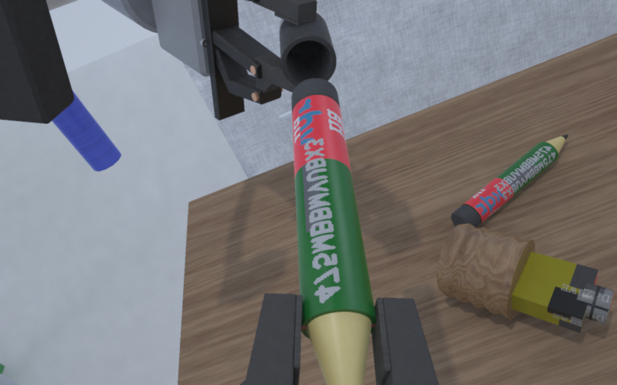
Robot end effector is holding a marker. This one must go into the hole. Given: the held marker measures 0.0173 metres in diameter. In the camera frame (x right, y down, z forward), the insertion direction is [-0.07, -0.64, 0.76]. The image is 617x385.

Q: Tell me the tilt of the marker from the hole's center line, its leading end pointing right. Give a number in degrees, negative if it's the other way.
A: 2
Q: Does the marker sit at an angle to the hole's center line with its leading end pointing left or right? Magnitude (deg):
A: right, 2°
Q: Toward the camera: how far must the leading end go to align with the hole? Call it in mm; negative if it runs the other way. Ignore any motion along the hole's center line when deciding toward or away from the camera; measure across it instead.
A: 0.0
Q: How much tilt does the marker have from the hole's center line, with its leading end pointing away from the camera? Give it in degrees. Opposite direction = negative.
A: -7
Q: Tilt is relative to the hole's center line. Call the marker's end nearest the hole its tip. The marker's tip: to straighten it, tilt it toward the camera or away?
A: Away, by 7°.
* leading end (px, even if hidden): [314, 97]
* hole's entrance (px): [308, 63]
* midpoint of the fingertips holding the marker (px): [337, 307]
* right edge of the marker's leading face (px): [334, 93]
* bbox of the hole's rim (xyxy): [285, 40, 332, 84]
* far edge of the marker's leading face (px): [317, 113]
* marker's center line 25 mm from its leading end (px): [319, 140]
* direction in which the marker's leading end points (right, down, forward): [-0.05, -0.73, 0.68]
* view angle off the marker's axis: 35°
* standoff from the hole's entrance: 30.1 mm
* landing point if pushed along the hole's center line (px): [308, 63]
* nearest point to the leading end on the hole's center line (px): [314, 97]
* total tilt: 7°
